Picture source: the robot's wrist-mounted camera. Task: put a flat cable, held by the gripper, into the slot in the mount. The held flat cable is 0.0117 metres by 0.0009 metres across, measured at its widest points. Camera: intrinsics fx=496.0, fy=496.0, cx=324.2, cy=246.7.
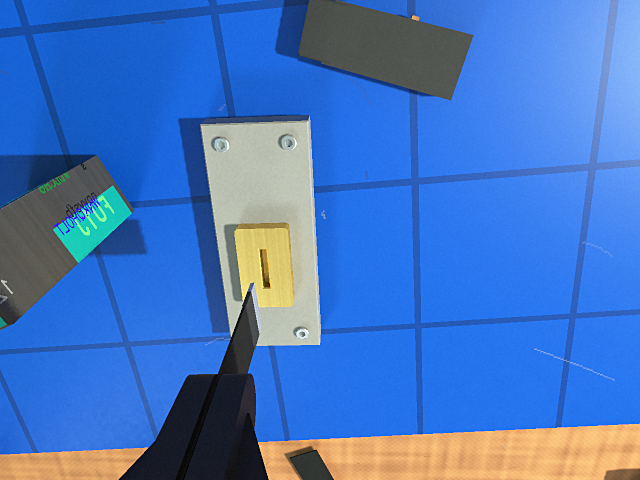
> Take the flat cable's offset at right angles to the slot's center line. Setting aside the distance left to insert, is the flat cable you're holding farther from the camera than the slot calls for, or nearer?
Nearer
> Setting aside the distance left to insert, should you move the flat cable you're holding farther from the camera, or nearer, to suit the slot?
Farther
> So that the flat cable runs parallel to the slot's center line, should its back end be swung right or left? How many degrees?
Right, 0.8 degrees
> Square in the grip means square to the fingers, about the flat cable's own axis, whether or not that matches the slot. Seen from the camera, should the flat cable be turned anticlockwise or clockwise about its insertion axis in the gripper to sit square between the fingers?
Clockwise
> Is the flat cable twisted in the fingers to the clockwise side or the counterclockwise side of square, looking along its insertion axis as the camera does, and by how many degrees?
the counterclockwise side, 3.5 degrees
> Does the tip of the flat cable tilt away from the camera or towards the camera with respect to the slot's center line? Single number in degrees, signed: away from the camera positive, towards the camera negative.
-0.3
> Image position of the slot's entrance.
(264,269)
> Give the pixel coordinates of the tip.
(256,304)
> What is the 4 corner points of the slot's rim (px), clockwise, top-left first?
(259,249), (266,249), (270,288), (263,288)
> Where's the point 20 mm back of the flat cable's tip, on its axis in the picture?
(239,356)
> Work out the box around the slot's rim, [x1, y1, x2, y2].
[259, 249, 270, 288]
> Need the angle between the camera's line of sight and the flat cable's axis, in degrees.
33.1 degrees
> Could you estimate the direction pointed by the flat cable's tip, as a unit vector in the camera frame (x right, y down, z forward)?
[0.05, -0.42, 0.91]
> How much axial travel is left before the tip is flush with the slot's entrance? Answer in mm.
30.0 mm
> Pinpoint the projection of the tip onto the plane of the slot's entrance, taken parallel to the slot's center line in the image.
(272,250)
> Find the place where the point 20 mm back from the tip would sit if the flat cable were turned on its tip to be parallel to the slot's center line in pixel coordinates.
(240,356)
